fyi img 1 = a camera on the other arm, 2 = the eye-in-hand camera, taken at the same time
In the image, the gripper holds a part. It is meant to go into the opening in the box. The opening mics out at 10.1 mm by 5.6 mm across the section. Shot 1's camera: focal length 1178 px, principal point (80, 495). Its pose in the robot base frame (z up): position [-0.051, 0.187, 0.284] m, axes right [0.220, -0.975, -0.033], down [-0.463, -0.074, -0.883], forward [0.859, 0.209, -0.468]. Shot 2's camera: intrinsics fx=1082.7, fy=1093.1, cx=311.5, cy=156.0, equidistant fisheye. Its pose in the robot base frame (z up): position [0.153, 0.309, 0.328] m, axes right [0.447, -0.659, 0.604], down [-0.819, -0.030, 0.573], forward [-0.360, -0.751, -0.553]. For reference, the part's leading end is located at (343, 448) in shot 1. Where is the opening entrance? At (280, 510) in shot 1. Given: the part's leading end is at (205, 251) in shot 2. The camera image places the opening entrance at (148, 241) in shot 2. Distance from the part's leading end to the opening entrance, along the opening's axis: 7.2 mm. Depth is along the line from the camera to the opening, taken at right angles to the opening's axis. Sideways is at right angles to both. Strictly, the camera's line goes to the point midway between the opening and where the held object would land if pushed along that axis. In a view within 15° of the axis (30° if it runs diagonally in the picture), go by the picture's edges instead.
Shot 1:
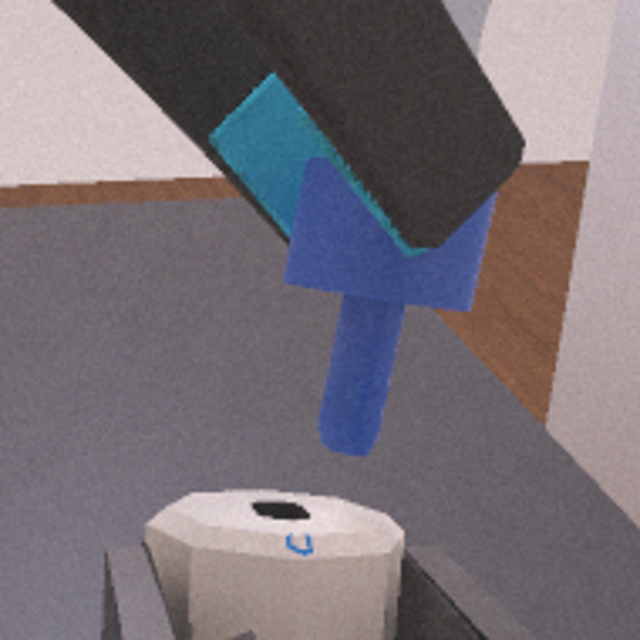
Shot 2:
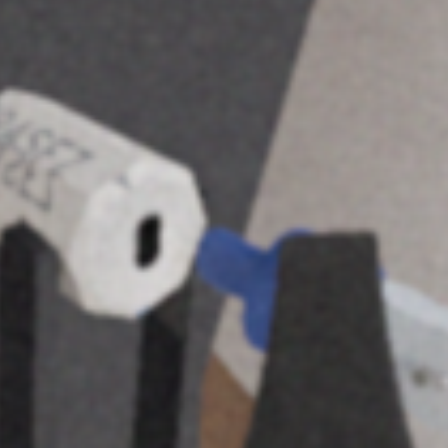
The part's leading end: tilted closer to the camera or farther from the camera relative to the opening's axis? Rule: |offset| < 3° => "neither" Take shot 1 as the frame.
neither

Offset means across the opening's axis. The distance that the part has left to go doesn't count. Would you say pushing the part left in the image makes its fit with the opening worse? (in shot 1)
No

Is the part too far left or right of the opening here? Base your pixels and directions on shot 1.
right

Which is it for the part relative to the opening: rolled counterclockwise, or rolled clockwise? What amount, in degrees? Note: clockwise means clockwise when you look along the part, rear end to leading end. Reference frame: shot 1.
4° counterclockwise

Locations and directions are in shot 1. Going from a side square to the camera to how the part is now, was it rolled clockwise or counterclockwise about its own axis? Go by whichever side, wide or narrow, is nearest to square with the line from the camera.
Counterclockwise

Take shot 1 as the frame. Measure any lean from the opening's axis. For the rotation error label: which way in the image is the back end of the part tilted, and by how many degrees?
Right, 7°

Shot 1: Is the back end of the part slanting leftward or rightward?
It slants rightward.

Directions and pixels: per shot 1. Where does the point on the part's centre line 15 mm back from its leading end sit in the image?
(371, 312)

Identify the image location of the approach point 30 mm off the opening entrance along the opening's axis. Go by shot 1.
(298, 235)

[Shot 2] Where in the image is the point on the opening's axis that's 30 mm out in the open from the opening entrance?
(272, 315)

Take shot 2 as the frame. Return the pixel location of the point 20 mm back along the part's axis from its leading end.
(299, 298)

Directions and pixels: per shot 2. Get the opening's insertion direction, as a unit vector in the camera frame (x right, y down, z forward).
[-0.71, -0.31, 0.63]

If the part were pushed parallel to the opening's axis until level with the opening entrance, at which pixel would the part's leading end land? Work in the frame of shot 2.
(178, 235)

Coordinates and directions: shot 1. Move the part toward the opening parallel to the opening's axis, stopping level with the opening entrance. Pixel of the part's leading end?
(338, 512)

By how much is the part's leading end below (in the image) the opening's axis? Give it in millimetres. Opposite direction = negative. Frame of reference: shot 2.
-3

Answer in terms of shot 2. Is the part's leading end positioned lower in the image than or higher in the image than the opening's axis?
Higher
